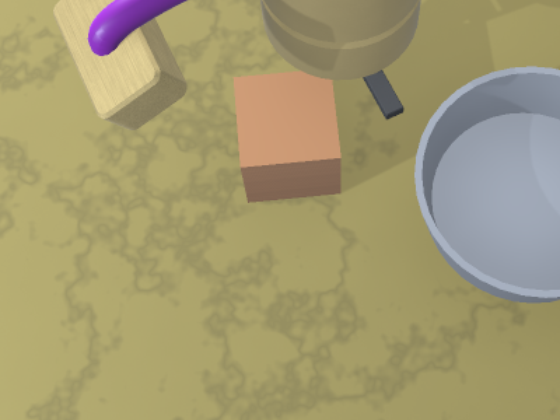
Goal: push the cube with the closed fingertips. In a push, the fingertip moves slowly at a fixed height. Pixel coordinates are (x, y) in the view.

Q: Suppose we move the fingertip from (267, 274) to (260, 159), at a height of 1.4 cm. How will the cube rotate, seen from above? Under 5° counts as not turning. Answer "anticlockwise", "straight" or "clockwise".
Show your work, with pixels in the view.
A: In the view, it goes mostly up.
The center of mass is at (288, 136). Projected to the push's height, it's at (289, 144).
The push's line passes left of the center of mass.
Pushing up, left of the center of mass, turns it clockwise.
Answer: clockwise
